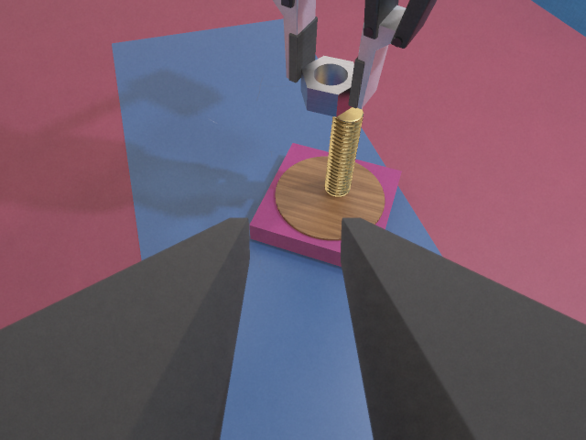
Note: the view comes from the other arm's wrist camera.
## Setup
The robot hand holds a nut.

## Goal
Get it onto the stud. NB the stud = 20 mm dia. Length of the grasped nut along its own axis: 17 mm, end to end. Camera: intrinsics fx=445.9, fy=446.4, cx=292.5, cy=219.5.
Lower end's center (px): (329, 97)
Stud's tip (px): (348, 111)
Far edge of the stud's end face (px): (349, 102)
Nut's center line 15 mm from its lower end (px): (330, 77)
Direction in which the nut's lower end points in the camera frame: [0.01, 0.57, 0.82]
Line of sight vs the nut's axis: 51°
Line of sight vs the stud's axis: 52°
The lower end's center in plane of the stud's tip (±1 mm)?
No
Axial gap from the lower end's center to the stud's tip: 9 mm
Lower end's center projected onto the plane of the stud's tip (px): (327, 109)
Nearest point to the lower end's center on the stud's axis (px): (350, 99)
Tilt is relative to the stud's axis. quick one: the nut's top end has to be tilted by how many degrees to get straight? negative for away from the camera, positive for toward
-3°
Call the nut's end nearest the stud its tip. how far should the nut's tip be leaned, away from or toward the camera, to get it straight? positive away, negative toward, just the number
-3°
